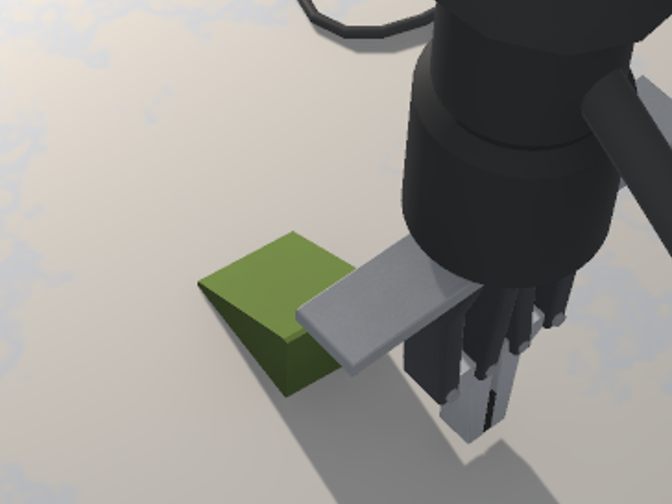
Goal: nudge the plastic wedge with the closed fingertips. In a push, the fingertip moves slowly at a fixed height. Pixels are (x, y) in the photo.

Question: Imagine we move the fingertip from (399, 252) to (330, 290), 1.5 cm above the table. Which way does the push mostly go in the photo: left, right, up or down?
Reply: left

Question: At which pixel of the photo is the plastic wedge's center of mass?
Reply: (302, 311)

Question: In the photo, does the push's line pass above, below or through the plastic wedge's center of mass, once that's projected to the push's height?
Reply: Through it

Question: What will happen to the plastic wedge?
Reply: It slides along with almost no turn.
